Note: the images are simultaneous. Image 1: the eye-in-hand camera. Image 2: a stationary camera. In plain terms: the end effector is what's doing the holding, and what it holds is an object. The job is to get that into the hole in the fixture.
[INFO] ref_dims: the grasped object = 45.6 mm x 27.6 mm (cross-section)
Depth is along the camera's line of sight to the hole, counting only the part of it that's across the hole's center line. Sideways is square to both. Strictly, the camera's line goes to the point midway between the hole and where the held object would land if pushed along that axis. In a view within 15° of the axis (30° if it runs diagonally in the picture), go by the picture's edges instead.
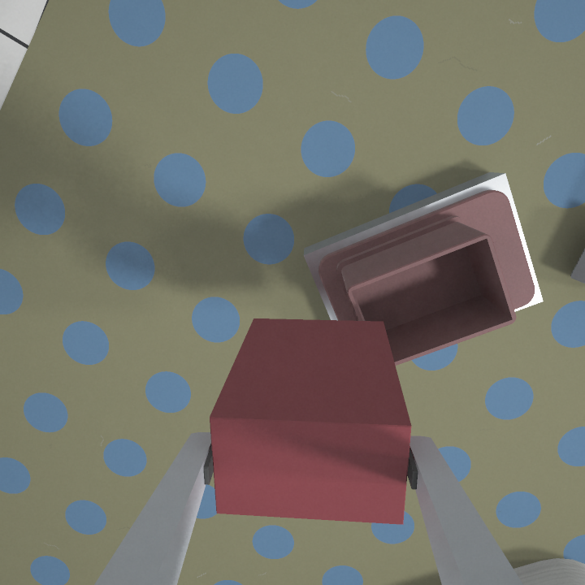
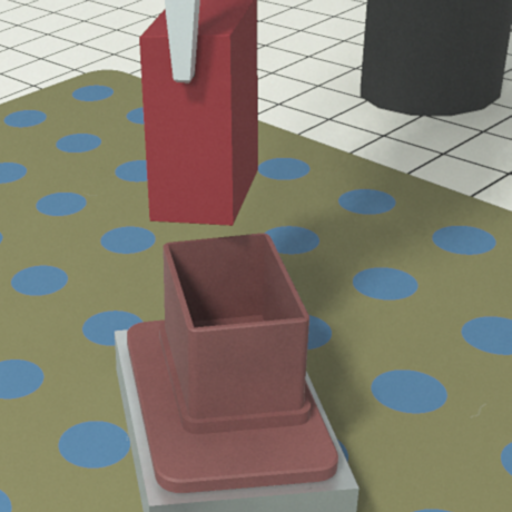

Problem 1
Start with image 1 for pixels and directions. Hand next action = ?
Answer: Swing the object's back end 3° right, pivoting on its leading end. Roll it 23° counterclockwise, as seen from its back end. Shift the object 44.6 mm right. Then slide it straight in.
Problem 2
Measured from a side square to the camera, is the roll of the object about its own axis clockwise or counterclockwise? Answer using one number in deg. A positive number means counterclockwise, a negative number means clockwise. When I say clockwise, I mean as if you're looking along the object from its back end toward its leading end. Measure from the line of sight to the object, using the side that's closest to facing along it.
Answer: 3
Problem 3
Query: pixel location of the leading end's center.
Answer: (317, 355)
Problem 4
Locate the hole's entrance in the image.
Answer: (432, 305)
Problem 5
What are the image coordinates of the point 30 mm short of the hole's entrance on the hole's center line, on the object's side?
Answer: (456, 335)
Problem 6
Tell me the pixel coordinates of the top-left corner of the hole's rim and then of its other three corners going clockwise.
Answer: (351, 291), (486, 238), (512, 319), (381, 366)
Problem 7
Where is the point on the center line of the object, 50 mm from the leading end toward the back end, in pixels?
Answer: (310, 439)
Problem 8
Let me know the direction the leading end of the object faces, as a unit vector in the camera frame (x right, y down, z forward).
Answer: [0.08, -0.31, 0.95]
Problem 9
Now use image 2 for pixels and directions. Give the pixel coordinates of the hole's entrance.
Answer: (231, 278)
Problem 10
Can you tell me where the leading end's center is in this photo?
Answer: (205, 195)
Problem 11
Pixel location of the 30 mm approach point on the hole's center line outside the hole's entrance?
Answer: (233, 192)
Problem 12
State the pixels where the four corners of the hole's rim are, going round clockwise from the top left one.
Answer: (167, 244), (264, 234), (304, 317), (193, 327)
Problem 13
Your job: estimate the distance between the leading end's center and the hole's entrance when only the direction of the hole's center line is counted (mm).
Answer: 6.6 mm
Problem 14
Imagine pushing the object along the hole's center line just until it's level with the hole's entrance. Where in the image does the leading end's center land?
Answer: (205, 212)
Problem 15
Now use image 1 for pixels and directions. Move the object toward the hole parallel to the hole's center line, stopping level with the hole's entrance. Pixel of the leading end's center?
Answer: (317, 347)
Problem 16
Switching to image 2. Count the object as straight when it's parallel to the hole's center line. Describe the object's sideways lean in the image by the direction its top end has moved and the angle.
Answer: Left, 2°
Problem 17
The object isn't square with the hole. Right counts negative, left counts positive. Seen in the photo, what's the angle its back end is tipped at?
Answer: 2°
